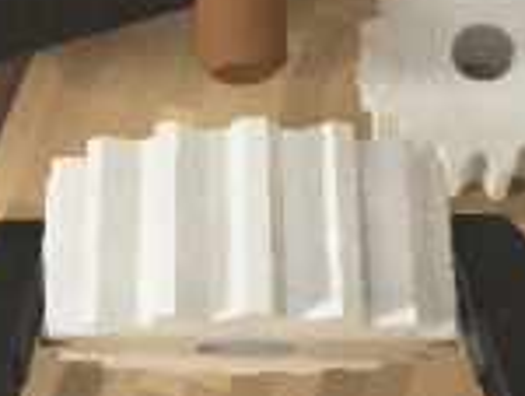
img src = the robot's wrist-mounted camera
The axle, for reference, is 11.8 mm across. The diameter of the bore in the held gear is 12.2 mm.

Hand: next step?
It's lined up and straight, so push it straight on.
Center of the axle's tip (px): [242, 74]
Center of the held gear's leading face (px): [244, 183]
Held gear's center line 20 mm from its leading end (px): [247, 347]
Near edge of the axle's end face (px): [242, 62]
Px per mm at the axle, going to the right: 7.7
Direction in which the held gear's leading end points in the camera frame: [0.01, -0.92, 0.39]
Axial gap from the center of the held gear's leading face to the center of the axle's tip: 14.5 mm
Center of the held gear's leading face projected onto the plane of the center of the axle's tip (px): [242, 74]
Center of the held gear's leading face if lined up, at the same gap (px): [244, 182]
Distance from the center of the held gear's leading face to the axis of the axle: 0.1 mm
